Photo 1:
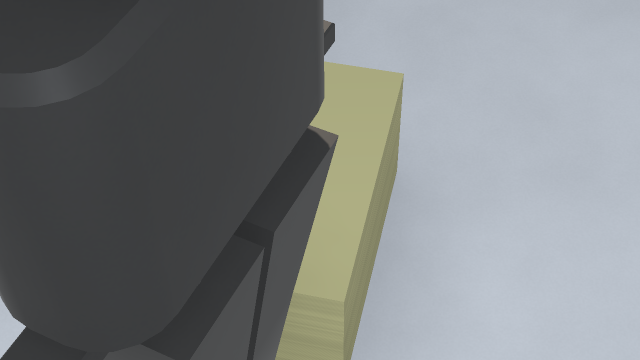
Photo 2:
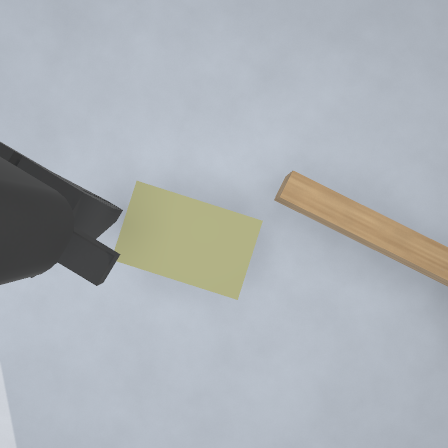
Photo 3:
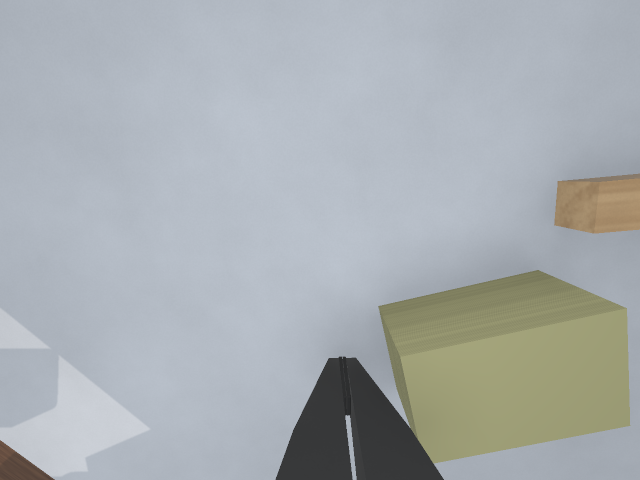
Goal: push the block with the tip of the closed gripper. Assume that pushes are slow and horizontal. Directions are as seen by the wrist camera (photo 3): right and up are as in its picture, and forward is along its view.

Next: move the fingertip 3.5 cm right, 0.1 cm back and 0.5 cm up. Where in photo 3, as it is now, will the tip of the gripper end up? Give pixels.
(406, 356)

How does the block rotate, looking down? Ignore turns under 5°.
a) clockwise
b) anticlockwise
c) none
c
